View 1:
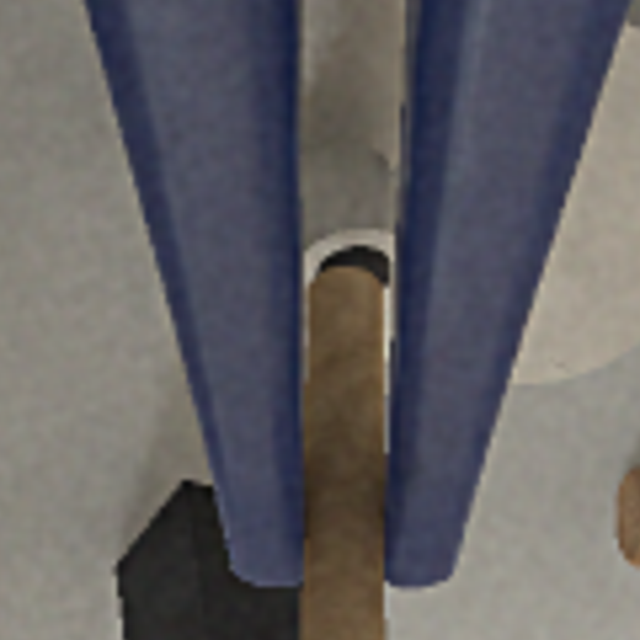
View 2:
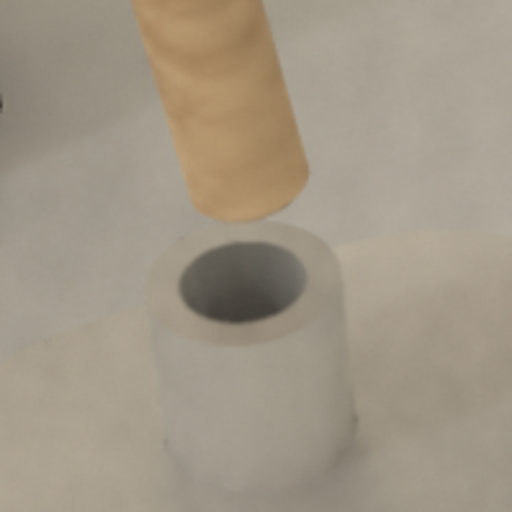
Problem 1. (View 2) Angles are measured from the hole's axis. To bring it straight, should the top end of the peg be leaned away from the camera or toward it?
Lean it 5.0 degrees toward the camera.
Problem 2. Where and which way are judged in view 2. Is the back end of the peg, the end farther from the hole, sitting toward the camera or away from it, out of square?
Away from it
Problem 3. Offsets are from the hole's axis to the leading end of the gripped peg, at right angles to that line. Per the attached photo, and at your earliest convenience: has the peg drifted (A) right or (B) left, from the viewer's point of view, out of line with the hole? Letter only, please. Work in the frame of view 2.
A
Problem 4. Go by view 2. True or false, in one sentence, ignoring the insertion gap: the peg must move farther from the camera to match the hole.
False, it must not move farther from the camera.
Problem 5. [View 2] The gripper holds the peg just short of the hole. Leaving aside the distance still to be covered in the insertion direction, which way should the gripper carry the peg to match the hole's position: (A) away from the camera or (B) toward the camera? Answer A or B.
B
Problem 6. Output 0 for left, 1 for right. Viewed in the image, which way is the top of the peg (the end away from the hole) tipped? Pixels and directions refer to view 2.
0
